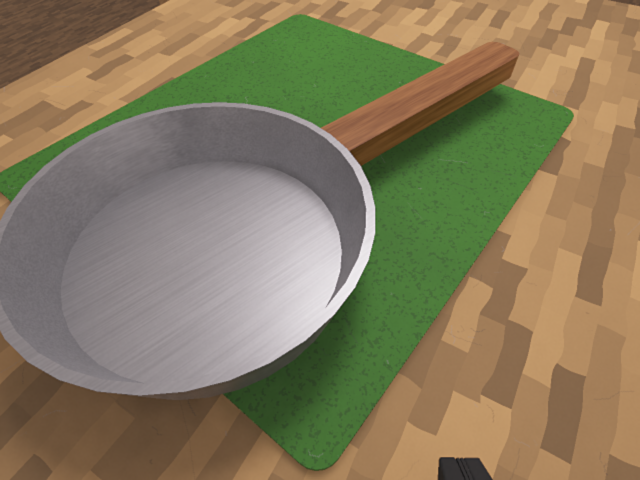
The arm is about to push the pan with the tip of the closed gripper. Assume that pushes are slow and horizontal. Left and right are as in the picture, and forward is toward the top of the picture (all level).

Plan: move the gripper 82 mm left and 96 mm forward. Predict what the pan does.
It slides along with almost no turn.
